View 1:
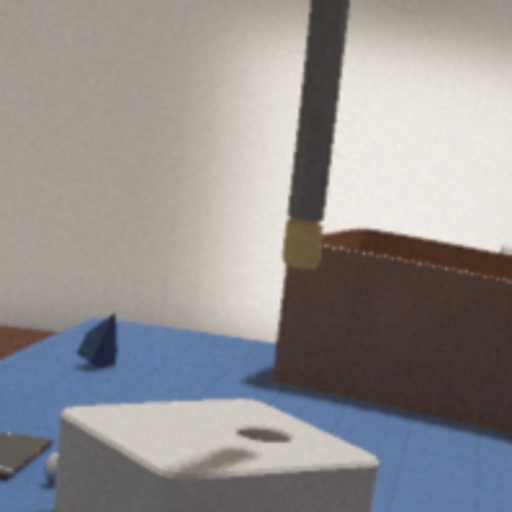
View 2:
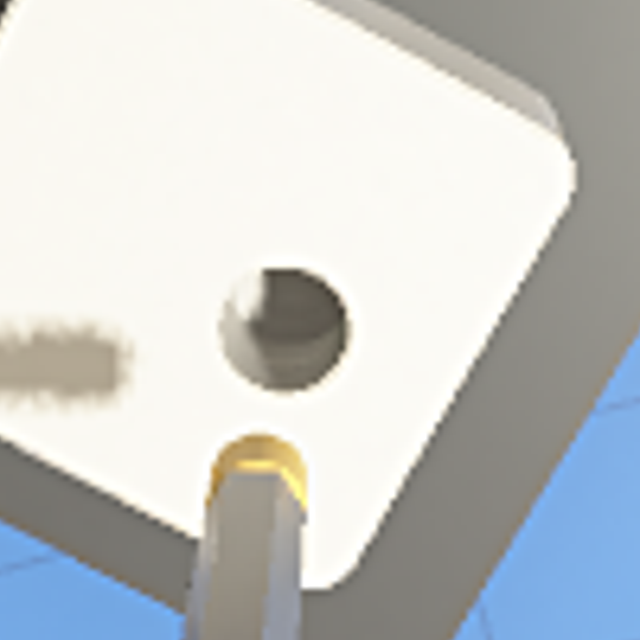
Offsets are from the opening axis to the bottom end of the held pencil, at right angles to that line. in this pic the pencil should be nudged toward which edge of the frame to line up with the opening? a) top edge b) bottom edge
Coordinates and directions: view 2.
a
